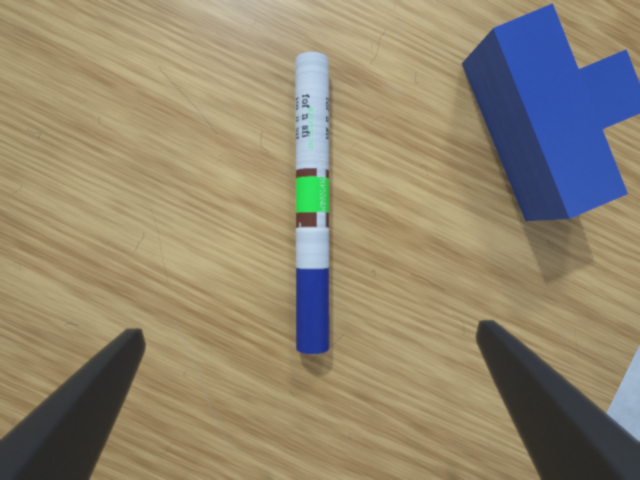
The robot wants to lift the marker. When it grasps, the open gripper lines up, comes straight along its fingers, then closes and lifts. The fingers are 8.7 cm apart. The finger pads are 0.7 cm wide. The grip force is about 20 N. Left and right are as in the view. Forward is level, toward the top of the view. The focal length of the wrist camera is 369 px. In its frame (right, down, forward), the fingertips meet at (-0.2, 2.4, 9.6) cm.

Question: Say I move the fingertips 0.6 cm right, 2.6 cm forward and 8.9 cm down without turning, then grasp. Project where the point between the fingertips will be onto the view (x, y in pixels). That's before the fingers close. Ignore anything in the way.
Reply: (323, 232)

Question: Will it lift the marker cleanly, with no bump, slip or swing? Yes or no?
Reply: Yes

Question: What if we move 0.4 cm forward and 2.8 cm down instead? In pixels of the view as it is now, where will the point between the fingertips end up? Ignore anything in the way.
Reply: (312, 297)

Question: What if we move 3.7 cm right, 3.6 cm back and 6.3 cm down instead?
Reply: (396, 375)

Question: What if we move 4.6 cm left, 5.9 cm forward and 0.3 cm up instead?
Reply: (126, 97)

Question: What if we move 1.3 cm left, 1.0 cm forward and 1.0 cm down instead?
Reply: (267, 287)

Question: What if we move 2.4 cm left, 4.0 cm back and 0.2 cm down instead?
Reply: (222, 479)

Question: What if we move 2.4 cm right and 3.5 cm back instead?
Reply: (404, 462)

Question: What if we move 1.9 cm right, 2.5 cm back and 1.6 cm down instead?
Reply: (373, 398)
